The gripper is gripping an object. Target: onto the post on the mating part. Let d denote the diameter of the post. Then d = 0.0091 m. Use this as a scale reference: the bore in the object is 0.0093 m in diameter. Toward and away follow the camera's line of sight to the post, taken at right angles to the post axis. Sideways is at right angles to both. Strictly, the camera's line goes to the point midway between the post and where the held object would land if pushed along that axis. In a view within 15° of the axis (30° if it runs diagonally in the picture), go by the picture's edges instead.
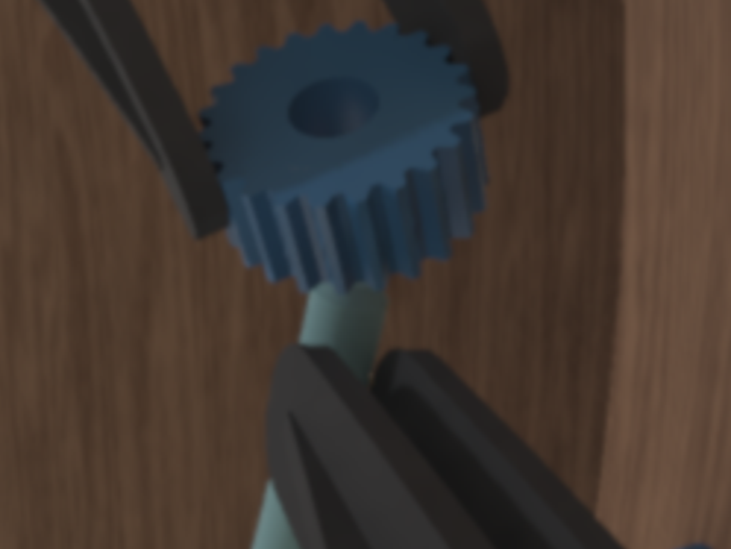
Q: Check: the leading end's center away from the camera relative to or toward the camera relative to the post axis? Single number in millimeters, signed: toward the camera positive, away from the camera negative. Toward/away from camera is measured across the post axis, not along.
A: 7.4
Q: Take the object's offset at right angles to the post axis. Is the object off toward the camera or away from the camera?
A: toward the camera
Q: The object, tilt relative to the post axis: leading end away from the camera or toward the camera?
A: Away
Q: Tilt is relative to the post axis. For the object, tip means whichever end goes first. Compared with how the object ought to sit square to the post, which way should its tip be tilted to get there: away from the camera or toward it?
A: Toward it
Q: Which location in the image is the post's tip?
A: (353, 277)
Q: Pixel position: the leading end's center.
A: (354, 193)
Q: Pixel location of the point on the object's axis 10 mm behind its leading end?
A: (336, 118)
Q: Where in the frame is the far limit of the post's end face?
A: (355, 268)
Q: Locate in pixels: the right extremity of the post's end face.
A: (376, 283)
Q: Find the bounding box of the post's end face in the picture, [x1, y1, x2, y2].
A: [330, 267, 376, 288]
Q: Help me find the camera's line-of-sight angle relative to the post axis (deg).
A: 68°
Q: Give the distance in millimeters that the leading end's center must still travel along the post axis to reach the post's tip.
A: 12.2 mm
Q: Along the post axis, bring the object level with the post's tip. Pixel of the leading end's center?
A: (334, 300)
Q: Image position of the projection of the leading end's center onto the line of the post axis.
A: (373, 175)
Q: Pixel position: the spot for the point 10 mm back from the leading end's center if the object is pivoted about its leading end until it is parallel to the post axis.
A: (370, 100)
